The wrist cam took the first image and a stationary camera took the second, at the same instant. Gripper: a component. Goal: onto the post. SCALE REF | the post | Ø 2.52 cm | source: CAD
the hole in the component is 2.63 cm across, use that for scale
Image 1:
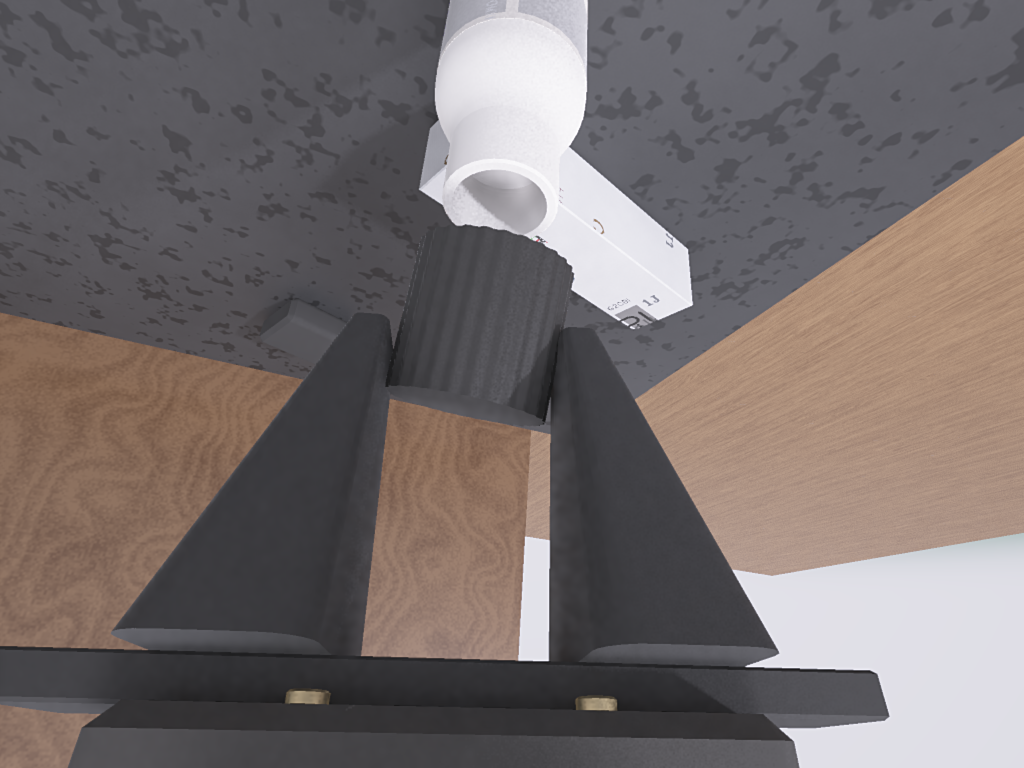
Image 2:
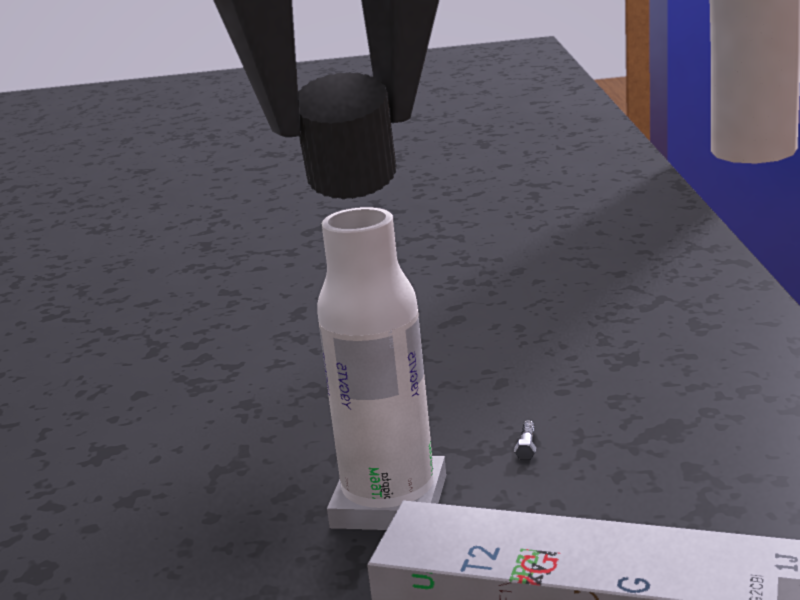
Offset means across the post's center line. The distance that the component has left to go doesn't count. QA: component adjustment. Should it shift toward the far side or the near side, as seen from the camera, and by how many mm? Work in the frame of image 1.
Far side, 1.9 mm
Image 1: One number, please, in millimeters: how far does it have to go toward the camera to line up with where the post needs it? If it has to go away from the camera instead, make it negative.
-1.9 mm
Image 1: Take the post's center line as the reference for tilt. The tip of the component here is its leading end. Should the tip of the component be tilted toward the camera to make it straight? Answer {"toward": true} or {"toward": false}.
{"toward": false}
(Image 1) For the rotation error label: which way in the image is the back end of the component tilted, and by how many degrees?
Left, 7°
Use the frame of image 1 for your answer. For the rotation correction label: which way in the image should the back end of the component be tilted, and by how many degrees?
Right, 7°
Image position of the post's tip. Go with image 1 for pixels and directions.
(499, 206)
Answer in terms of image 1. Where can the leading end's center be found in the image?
(497, 262)
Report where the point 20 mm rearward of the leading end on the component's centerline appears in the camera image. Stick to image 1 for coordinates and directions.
(476, 356)
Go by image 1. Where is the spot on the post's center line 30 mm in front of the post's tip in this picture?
(488, 322)
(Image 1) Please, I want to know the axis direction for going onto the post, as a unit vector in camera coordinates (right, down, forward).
[0.07, -0.89, 0.45]
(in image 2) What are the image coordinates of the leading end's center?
(351, 172)
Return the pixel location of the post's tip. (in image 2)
(357, 218)
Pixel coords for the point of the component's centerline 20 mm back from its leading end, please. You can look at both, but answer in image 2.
(343, 123)
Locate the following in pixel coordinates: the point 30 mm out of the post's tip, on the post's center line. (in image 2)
(347, 136)
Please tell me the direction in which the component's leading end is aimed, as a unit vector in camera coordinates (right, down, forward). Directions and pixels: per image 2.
[0.10, 0.74, 0.67]
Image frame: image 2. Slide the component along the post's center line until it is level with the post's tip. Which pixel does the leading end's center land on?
(356, 217)
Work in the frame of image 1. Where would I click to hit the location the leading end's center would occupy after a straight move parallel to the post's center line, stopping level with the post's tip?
(502, 200)
